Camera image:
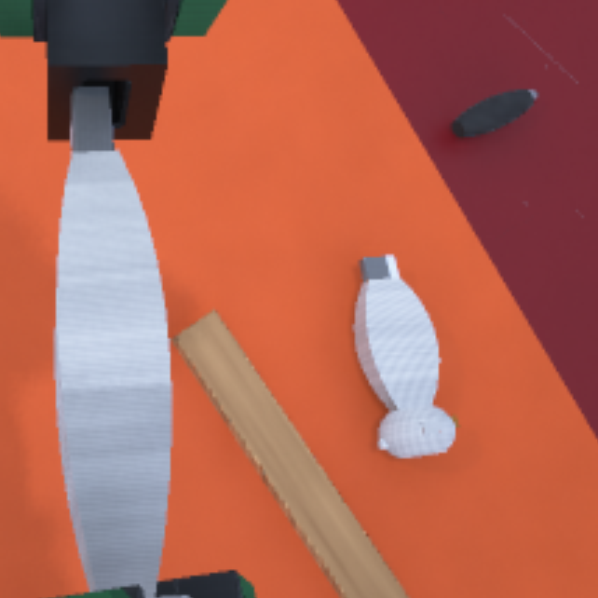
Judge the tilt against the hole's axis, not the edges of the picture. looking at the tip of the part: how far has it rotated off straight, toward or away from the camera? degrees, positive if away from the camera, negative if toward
+2°

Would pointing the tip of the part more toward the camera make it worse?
No

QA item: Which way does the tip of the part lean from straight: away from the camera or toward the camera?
The tip leans 2° away from the camera.

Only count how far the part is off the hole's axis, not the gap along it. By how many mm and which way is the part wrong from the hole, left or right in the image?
1.9 mm left

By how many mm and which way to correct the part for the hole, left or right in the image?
1.9 mm right

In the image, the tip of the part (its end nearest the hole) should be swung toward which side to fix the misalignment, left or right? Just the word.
right
